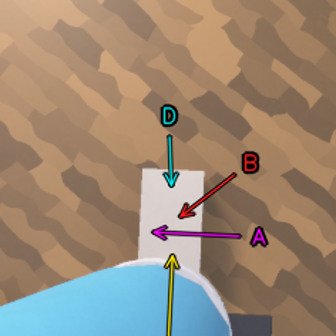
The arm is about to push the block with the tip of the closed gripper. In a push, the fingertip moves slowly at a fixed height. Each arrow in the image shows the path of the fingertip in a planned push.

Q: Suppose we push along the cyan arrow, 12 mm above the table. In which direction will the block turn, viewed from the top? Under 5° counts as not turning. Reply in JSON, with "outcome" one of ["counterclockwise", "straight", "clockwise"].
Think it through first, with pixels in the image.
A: The push goes from [169, 136] to [171, 185].
In the image, it goes mostly down.
The center of mass is at [172, 223].
The push's line passes through the center of mass.
Pushing down, through the center of mass, slides it with almost no turn.
Answer: {"outcome": "straight"}
